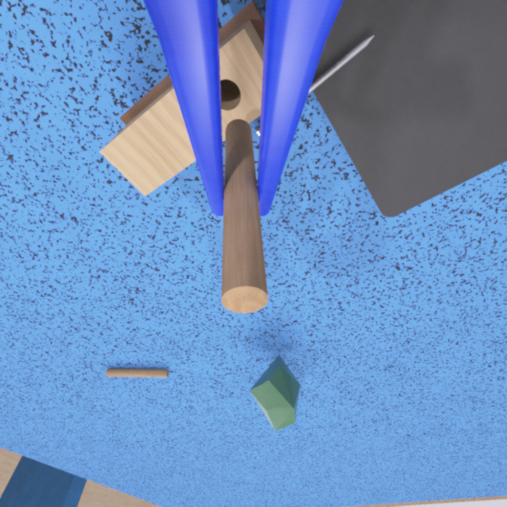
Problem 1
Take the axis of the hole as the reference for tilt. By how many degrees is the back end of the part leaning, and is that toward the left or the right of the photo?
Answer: 6°, toward the right.
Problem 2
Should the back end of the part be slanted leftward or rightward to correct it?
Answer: It should be slanted leftward.
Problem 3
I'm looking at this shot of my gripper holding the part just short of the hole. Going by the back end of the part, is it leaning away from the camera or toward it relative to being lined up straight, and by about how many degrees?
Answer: Away from the camera, 5°
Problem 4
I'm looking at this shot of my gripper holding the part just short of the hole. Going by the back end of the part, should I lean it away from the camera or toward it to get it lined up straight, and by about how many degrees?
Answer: Toward the camera, 5°
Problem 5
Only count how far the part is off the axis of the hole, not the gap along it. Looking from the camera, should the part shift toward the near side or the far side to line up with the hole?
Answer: Near side
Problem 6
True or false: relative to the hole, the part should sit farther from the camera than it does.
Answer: False
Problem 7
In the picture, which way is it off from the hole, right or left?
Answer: right
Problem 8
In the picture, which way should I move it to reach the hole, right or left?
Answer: left
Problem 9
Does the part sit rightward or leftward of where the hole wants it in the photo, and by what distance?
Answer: Rightward, 7 mm
